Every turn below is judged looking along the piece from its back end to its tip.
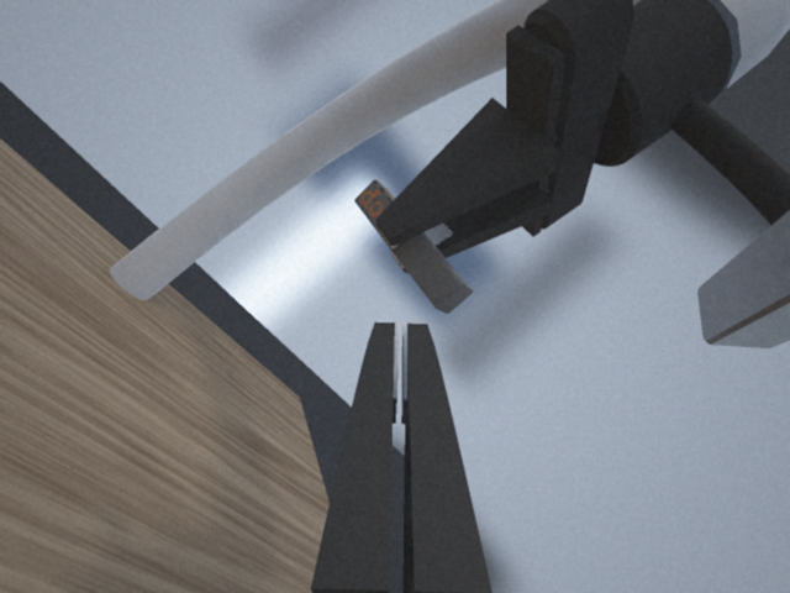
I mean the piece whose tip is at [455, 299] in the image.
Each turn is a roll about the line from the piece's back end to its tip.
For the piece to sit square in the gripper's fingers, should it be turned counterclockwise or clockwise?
Counterclockwise

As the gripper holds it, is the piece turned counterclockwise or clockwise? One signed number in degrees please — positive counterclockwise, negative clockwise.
-16
